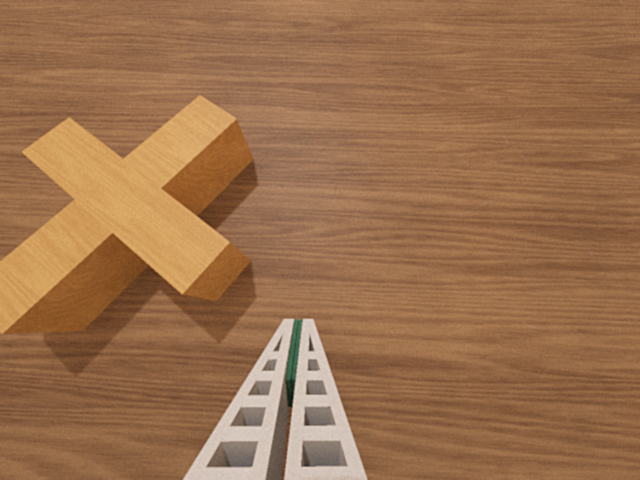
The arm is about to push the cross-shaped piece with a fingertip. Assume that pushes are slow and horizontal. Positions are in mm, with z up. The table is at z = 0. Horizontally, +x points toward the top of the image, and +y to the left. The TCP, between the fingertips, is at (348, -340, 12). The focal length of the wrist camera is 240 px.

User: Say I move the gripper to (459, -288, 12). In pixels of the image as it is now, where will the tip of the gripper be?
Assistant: (216, 133)

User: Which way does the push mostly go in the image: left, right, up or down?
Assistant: up

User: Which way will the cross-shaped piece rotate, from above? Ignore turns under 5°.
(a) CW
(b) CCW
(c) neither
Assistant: b

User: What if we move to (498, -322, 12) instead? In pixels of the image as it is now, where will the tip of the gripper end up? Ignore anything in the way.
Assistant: (277, 83)
